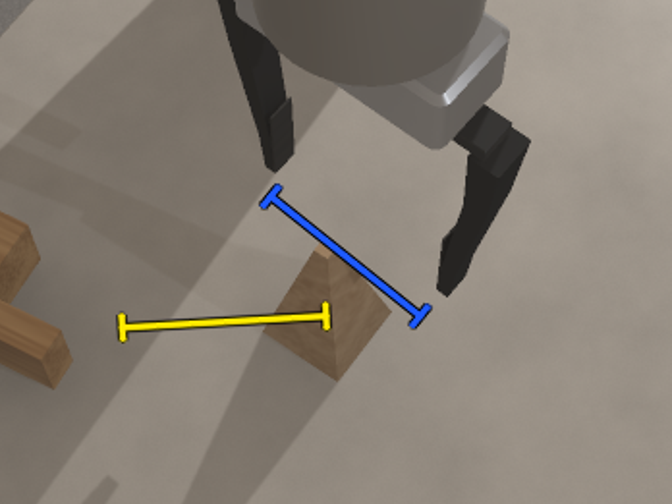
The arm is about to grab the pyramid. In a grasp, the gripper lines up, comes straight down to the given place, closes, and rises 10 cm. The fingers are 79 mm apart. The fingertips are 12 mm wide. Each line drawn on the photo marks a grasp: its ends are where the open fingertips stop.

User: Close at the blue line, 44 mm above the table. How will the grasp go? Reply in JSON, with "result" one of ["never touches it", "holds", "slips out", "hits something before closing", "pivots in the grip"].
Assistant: {"result": "holds"}
